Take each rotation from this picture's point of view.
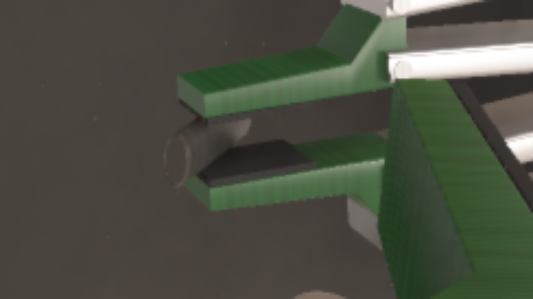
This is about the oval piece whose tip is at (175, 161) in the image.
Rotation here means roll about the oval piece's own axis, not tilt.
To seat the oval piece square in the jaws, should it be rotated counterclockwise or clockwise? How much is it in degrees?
8 degrees counterclockwise

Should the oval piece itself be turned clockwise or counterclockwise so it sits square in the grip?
counterclockwise
